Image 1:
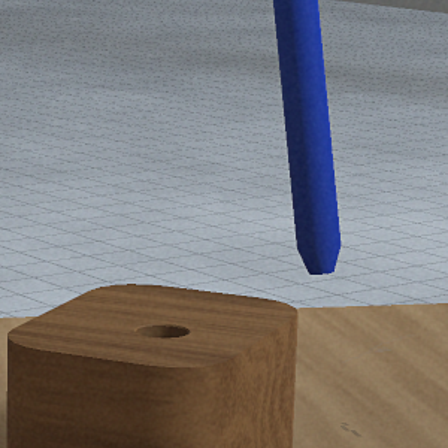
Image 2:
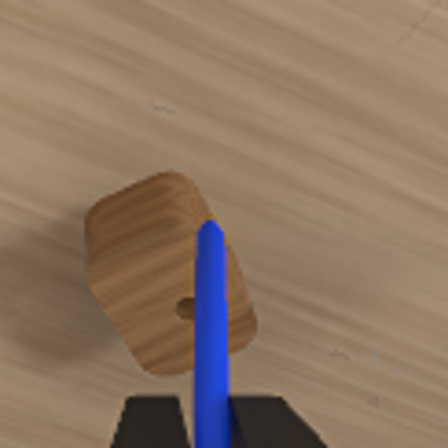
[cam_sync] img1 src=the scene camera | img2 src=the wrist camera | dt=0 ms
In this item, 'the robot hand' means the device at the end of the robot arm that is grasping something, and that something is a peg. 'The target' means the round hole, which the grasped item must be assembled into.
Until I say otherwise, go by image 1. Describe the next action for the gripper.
Tilt the peg's rear end 8° to the right and 5° toward the viewer, pivoting on its tip. Shift the peg 20 mm to the left and 15 mm toward the viewer. Then slide it straight in.
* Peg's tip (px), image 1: (321,272)
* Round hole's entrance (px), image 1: (162,330)
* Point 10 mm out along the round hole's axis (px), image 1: (164,253)
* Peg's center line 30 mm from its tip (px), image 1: (299,46)
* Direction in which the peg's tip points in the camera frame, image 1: [0.11, 0.99, 0.09]
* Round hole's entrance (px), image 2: (189,309)
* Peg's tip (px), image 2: (210,226)
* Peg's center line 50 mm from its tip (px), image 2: (211,414)
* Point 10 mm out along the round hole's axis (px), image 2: (196,339)
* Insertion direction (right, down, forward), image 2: [0.01, -0.39, 0.92]
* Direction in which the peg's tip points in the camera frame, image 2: [0.16, -0.43, 0.89]
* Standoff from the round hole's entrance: 5 mm
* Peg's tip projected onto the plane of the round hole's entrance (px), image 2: (206,213)
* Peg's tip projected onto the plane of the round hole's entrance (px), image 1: (319,308)
